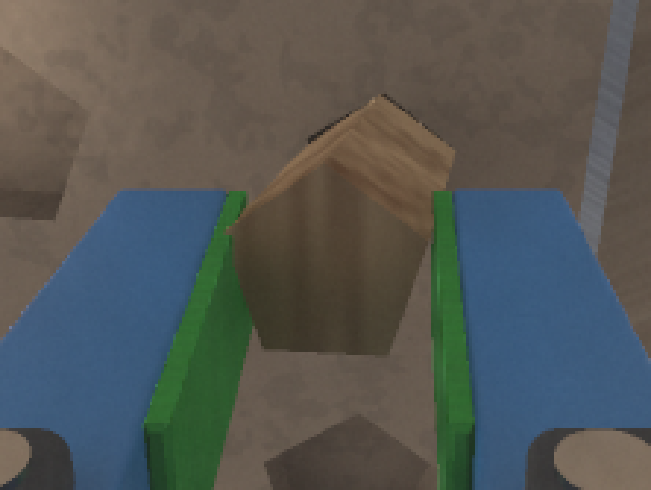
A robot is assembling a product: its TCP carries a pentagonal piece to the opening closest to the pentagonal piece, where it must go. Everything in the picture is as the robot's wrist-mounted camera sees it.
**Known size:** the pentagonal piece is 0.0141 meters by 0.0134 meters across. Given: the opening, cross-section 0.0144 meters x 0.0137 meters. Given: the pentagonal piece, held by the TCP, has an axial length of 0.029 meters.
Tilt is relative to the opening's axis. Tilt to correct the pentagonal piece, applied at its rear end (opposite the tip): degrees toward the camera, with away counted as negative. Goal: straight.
-9°

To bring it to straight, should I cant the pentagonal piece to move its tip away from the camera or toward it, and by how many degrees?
Tip toward the camera, 9°

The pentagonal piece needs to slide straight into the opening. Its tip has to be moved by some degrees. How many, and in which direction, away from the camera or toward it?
9 degrees, toward the camera.

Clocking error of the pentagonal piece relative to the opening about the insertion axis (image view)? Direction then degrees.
CCW 5 deg

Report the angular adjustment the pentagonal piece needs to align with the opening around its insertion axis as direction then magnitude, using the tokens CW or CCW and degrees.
CW 5

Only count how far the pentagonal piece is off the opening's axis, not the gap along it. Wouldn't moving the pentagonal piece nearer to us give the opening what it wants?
No

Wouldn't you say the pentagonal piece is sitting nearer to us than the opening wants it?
Yes

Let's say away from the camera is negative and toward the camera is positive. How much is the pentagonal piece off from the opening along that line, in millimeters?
+1 mm

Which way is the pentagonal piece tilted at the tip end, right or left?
Right
